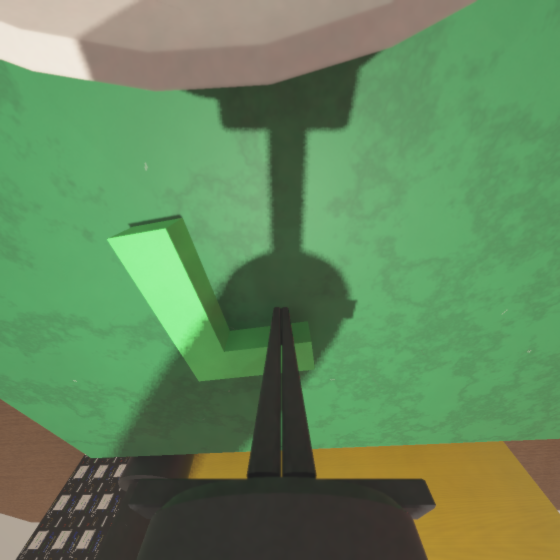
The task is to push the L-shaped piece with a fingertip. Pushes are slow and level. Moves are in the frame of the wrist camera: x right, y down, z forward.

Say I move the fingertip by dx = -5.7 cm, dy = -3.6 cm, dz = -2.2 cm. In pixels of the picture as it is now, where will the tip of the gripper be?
[179, 258]

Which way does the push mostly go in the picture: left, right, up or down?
left

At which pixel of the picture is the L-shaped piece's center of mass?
[221, 327]

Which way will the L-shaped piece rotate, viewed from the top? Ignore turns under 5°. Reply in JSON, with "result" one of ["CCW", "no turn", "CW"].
{"result": "CCW"}

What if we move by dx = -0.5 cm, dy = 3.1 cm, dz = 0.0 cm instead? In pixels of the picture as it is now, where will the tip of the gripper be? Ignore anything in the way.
[272, 363]
